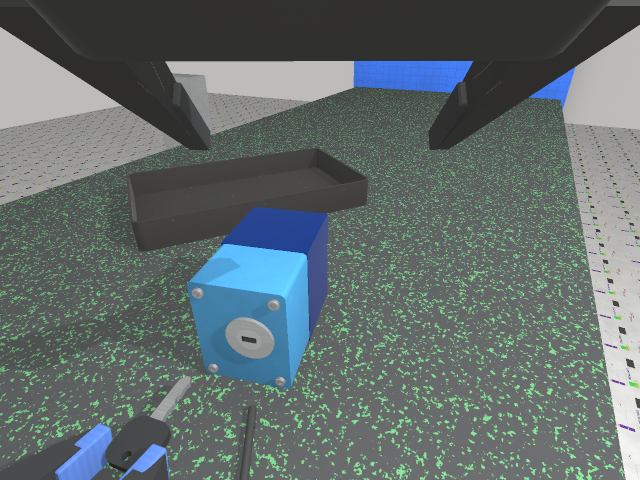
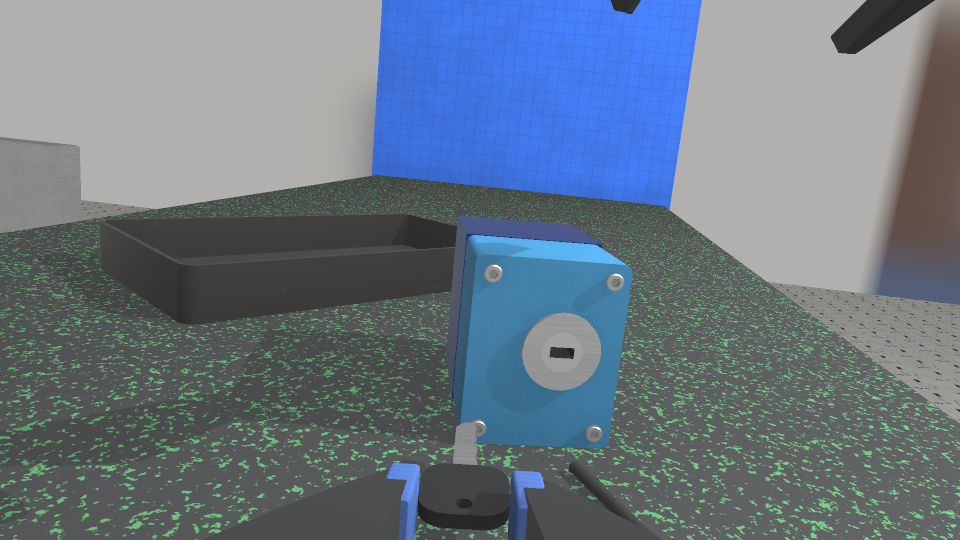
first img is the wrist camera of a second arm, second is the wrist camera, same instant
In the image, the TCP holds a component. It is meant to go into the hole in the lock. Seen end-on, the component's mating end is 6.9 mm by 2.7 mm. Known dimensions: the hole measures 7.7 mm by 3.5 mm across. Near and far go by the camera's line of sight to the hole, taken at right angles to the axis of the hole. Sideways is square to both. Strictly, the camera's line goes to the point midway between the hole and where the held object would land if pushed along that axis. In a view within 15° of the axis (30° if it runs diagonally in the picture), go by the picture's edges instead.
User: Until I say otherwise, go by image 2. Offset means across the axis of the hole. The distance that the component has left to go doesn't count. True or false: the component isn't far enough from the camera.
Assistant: False
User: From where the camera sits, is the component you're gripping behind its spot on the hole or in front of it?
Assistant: Behind
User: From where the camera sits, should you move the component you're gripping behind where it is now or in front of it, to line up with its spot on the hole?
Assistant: In front
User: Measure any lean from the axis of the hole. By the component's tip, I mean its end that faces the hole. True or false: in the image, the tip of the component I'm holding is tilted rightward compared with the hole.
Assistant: True
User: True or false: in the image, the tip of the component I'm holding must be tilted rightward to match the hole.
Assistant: False
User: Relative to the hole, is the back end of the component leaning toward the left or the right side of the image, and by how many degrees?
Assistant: Toward the left side, 6.1 degrees
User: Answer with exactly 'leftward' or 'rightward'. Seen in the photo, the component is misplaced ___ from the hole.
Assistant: leftward
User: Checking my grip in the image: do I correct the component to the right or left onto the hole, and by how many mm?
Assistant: Right, 34 mm
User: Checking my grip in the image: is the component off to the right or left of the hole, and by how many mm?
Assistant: Left, 34 mm
